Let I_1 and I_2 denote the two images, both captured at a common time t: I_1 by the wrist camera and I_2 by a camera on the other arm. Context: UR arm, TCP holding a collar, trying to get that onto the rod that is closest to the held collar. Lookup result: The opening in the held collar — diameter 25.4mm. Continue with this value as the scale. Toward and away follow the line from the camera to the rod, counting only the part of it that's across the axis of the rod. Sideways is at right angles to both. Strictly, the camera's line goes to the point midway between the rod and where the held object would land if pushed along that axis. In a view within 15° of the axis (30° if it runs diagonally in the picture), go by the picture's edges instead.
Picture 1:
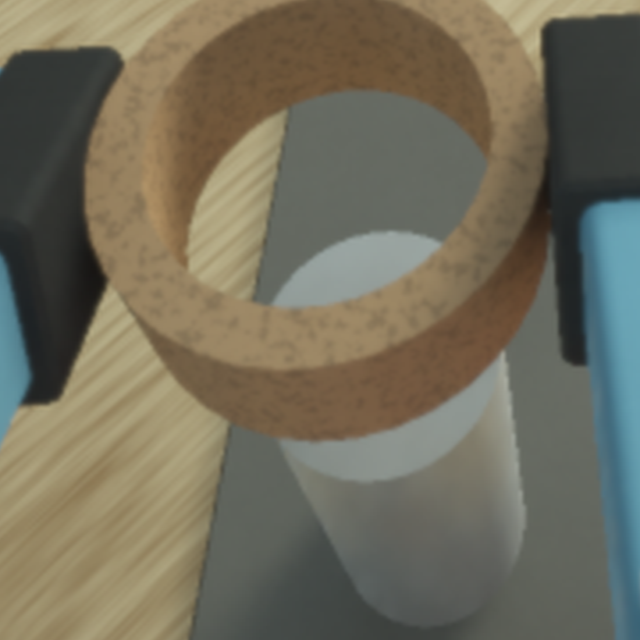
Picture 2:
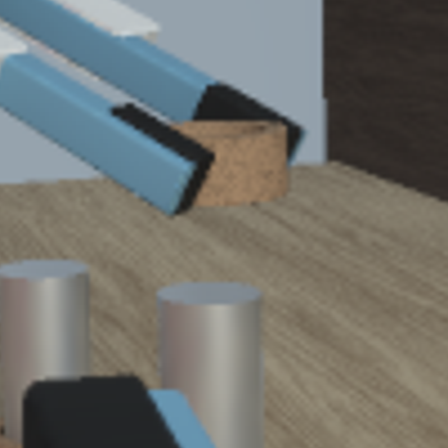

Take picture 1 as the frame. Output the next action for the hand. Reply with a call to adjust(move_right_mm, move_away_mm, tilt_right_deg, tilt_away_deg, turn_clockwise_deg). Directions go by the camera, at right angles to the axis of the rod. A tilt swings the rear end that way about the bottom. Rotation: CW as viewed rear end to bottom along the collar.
adjust(-0.4, -1.0, 0, 0, 0)
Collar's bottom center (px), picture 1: (345, 226)
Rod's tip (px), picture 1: (379, 348)
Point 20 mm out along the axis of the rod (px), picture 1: (350, 256)
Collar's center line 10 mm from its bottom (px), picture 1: (328, 166)
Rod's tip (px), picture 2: (209, 292)
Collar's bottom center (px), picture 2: (210, 193)
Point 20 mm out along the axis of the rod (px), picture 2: (206, 207)
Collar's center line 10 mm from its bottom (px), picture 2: (209, 149)
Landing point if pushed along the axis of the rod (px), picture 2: (213, 293)
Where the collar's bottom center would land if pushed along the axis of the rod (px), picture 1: (379, 337)
